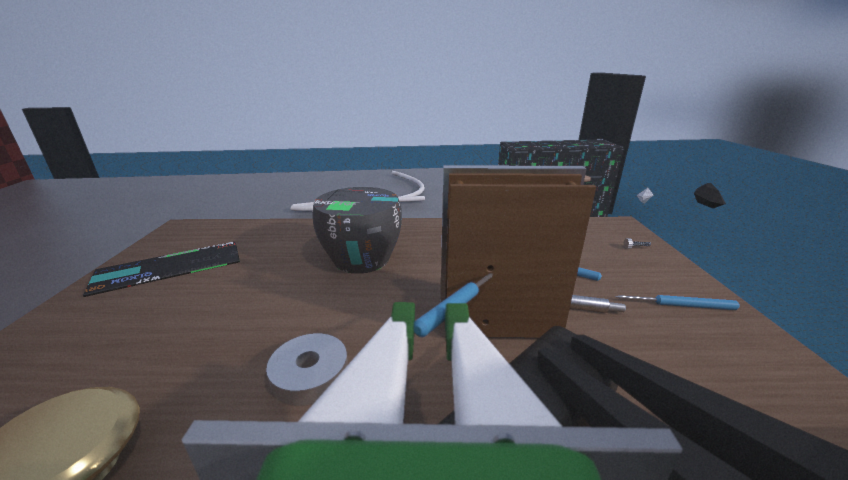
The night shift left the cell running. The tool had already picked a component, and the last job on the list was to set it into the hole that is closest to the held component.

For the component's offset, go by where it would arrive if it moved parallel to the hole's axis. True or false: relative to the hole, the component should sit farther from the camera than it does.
False
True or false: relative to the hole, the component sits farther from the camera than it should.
True
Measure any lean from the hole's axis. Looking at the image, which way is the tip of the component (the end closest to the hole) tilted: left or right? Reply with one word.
right
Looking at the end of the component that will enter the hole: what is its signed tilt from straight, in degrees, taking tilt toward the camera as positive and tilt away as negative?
-22°
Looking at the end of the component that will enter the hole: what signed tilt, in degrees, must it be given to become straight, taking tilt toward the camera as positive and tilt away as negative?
22°
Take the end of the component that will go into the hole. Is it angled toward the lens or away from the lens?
Away from the lens
